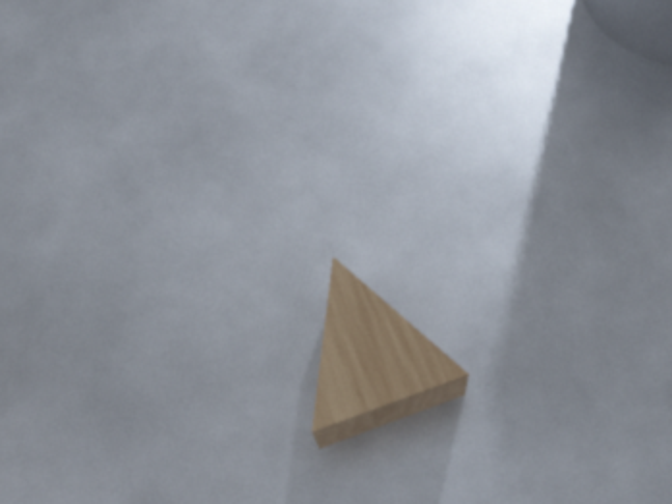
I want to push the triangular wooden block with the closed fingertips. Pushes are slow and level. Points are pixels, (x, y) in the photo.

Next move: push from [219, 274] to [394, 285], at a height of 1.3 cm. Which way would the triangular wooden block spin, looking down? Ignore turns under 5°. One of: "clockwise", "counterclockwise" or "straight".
clockwise
